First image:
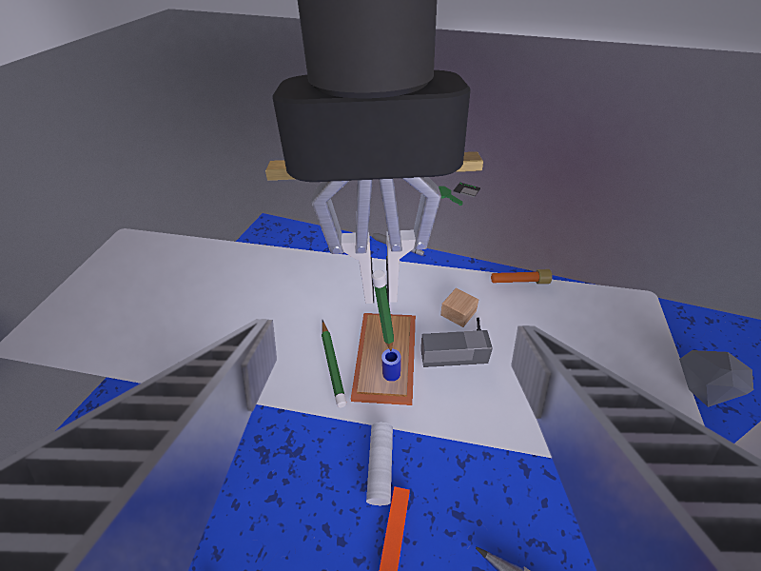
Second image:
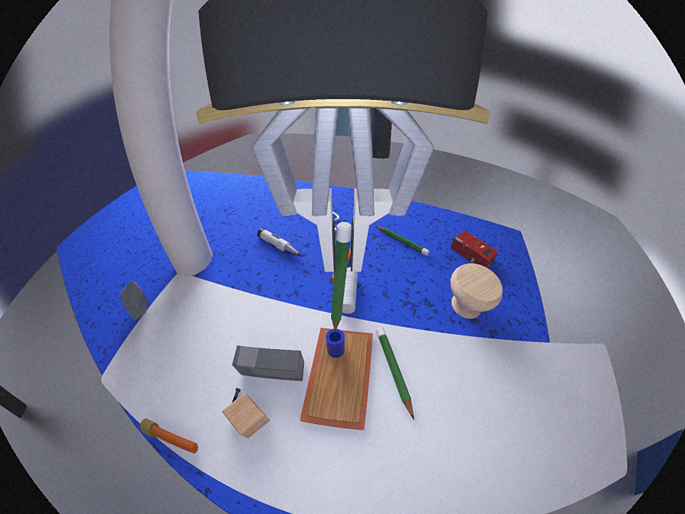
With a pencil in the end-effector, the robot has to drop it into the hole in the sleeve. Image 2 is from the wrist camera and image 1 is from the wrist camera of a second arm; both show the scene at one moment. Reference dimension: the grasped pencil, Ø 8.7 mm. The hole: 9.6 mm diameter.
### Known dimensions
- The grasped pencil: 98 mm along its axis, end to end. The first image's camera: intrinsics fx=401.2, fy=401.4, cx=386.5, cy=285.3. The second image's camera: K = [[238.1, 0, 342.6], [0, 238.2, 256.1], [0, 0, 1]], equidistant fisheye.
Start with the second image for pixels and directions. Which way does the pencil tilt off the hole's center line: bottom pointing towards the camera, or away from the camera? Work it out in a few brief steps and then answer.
If it were straight, the pencil would be seen about 31° from end-on
It's seen about 36° from end-on
Its rear end leans 36 - 31 = 5° away from the camera, so its bottom points towards the camera
=> towards
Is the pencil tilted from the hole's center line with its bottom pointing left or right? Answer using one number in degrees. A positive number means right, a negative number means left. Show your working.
Bottom at (335,331)
50 mm back along its center line: (338,288)
If it were straight, that would be at (333,292)
The difference has a component of 6.2 px right
At about 1.51 px/mm, that's 6.2 / 1.51 = 4.1 mm
Its rear end leans asin(4.1 / 50) = 5° that way, so its bottom points left
=> -5
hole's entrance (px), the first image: (391,356)
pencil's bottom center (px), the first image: (391,351)
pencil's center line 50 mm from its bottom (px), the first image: (385,316)
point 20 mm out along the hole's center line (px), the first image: (391,342)
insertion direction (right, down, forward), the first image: [0.02, 0.69, 0.72]
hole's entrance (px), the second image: (335,336)
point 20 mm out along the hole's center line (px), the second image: (334,323)
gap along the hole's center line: 8.0 mm
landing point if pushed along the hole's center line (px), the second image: (335,336)
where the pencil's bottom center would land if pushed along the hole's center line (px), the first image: (391,356)
